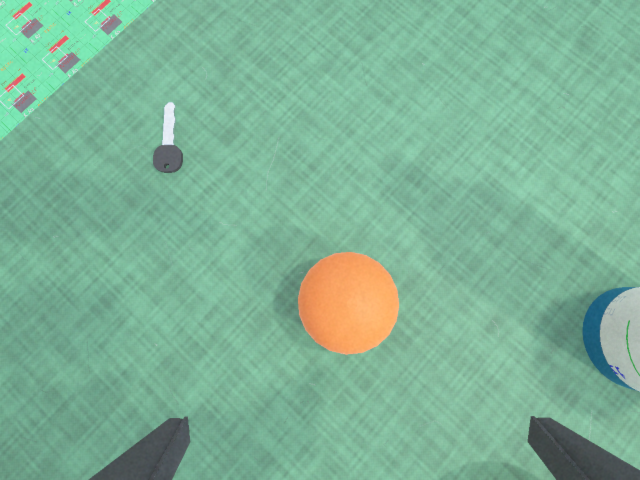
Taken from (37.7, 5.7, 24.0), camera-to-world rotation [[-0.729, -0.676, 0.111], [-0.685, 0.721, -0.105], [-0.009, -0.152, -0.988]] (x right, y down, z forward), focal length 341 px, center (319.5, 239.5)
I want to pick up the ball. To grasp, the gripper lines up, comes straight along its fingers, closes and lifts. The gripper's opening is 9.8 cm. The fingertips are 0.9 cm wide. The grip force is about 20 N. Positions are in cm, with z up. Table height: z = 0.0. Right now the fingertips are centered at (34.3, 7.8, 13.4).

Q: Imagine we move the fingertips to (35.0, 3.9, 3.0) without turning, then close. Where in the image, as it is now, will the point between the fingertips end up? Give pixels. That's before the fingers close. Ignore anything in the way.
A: (375, 302)

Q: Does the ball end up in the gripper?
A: Yes.

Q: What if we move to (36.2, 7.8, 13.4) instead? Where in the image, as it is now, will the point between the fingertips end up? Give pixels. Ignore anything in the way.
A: (310, 381)

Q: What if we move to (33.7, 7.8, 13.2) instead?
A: (372, 440)
